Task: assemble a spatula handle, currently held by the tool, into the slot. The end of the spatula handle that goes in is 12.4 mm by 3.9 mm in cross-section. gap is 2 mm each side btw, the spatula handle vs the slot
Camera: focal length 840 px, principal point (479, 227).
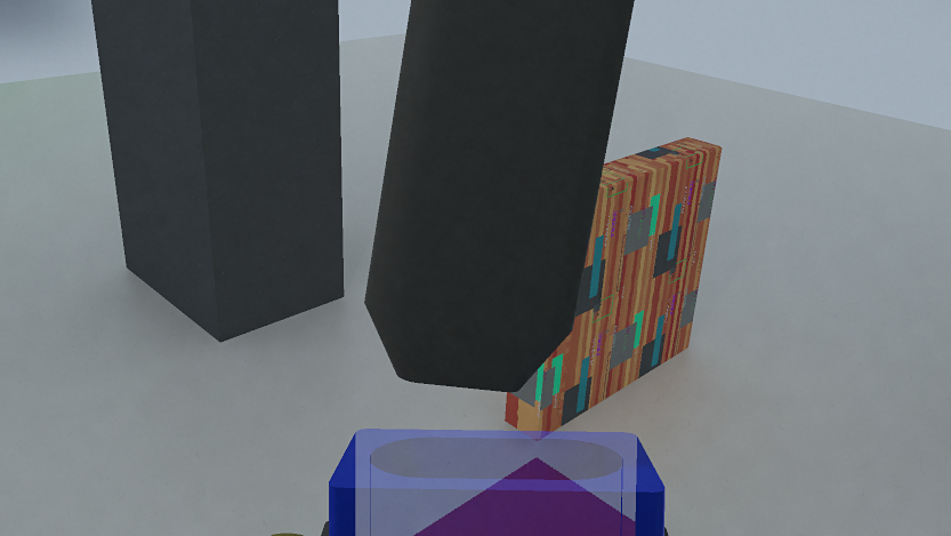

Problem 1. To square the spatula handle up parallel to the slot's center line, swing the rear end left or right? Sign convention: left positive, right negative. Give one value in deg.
9.1
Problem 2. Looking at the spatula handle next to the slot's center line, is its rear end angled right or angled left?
right
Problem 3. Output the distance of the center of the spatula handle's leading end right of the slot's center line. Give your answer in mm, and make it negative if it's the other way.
-2.3
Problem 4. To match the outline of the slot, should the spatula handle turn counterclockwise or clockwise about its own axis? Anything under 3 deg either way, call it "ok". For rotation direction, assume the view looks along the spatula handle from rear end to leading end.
clockwise
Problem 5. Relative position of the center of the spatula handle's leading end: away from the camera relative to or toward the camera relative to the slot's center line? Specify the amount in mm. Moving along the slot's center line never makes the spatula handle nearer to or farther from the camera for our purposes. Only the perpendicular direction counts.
4.6 mm toward
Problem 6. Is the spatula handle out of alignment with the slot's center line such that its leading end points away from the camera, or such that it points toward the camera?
away
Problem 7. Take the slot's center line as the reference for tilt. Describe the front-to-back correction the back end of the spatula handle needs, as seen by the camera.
Leaning away from the camera
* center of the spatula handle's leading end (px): (459, 380)
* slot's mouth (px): (496, 457)
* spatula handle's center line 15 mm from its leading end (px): (502, 128)
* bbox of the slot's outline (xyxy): [369, 437, 623, 480]
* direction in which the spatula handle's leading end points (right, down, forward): [-0.17, 0.98, 0.13]
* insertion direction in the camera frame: [-0.01, 1.00, 0.06]
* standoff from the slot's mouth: 6.1 mm
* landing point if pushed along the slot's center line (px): (458, 482)
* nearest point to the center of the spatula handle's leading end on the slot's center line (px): (497, 363)
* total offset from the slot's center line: 5.1 mm
